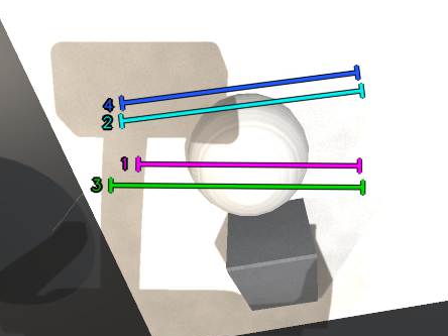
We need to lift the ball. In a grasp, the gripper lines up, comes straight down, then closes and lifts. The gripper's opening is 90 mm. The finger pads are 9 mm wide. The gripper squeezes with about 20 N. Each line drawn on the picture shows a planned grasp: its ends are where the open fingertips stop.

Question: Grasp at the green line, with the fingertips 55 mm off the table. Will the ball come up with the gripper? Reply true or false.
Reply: false
